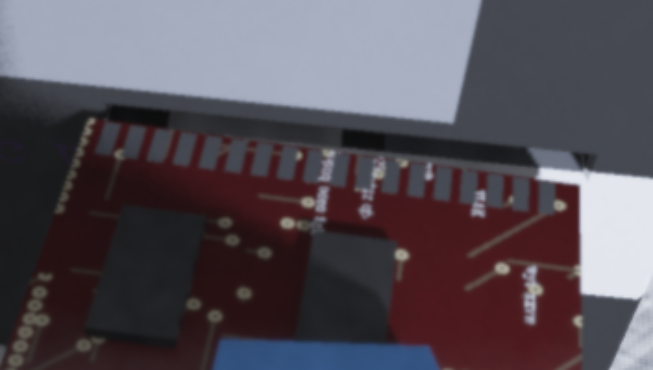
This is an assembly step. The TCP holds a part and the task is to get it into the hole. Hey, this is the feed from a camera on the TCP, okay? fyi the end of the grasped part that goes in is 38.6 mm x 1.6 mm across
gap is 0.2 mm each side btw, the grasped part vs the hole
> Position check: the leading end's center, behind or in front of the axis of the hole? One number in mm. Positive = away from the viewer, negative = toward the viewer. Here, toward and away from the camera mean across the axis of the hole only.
-1.2
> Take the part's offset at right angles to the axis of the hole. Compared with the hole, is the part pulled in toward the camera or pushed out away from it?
Pulled in
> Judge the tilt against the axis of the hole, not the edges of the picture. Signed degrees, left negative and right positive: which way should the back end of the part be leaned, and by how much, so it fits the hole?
+4.1°
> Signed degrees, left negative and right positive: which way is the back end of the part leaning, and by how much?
-4.1°
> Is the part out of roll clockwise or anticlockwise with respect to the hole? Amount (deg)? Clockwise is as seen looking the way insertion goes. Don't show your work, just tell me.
1.4 degrees anticlockwise
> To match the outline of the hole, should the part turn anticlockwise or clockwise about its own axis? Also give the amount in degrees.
1.4 degrees clockwise
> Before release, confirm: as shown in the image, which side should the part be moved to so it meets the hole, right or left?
Right
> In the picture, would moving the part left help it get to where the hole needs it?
No
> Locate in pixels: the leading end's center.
(333, 157)
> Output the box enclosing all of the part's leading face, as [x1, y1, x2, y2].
[90, 116, 580, 197]
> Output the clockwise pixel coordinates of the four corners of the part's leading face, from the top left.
(90, 116), (580, 182), (575, 197), (91, 132)
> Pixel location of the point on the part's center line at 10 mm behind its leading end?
(317, 248)
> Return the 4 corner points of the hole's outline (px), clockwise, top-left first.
(104, 107), (589, 158), (583, 177), (106, 127)
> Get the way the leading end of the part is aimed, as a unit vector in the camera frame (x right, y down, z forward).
[0.12, -0.80, 0.59]
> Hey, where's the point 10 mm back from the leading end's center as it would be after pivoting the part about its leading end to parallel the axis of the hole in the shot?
(327, 249)
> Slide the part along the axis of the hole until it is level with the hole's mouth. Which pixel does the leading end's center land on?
(335, 130)
